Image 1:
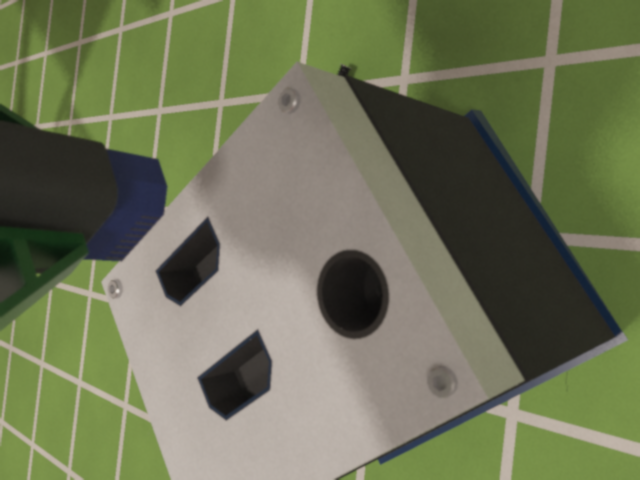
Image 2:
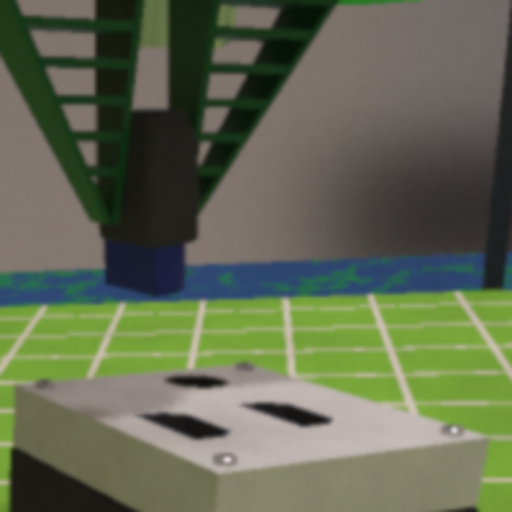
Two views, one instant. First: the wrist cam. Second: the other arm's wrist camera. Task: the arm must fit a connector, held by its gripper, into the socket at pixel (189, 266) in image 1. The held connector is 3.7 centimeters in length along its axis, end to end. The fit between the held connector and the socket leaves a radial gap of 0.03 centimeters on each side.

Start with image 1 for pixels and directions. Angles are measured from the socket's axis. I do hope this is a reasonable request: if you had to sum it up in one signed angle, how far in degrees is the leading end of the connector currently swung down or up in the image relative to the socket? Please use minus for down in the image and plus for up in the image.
-4°

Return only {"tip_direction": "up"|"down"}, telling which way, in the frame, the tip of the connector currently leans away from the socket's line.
{"tip_direction": "down"}

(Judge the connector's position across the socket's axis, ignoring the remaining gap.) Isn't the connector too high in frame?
Yes

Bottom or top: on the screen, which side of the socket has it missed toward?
top

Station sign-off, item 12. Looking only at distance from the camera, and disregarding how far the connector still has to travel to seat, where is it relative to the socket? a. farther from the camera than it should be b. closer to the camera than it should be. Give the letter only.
b

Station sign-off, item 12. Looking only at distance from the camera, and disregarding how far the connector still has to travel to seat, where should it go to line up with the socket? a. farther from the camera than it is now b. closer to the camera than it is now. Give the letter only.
a

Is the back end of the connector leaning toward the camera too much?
No

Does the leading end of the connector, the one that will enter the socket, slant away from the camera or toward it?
toward

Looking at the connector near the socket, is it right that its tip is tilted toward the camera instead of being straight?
Yes
